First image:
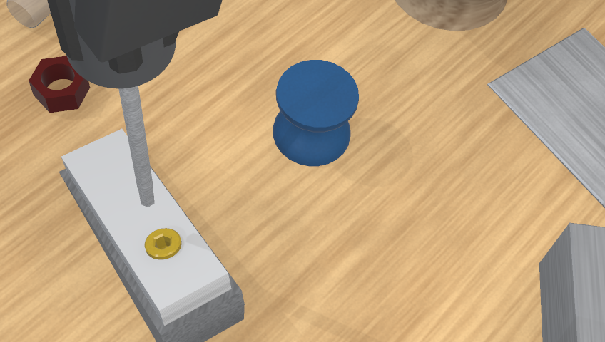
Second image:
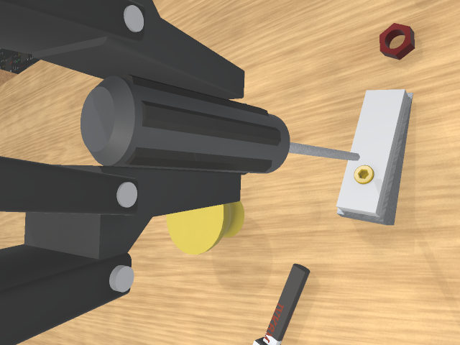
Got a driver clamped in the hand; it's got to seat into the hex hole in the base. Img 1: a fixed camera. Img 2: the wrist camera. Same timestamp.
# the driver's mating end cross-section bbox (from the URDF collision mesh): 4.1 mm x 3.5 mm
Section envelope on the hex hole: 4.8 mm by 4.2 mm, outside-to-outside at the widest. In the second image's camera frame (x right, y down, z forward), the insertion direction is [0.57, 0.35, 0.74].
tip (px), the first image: (147, 200)
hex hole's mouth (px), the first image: (162, 241)
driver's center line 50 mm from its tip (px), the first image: (132, 108)
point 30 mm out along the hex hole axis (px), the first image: (140, 168)
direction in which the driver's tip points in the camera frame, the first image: [-0.09, 0.43, 0.90]
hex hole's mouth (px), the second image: (363, 173)
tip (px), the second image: (356, 157)
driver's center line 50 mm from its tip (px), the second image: (303, 149)
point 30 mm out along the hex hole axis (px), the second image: (342, 150)
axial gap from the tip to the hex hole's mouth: 13.6 mm
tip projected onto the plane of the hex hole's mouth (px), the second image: (365, 167)
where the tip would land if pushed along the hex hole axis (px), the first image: (157, 232)

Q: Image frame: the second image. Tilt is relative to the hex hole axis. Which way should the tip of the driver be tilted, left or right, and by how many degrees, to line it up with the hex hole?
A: Left, 8 degrees

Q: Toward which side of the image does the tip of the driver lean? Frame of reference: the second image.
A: Right

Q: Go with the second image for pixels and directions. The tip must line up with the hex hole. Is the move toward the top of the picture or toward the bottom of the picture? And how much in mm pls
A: down, 3.4 mm

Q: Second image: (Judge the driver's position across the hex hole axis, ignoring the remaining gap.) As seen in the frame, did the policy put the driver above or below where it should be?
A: Above

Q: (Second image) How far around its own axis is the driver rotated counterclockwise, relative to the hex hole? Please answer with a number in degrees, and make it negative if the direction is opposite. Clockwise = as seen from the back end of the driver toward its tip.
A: +5

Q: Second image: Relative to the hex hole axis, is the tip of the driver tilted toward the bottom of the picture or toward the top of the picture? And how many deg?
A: up, 17°

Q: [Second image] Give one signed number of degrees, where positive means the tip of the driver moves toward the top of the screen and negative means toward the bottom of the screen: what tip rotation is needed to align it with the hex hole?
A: -17

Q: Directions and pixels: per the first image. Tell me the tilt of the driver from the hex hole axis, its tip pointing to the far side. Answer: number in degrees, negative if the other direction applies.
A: +19

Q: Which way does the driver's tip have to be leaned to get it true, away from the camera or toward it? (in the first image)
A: Toward
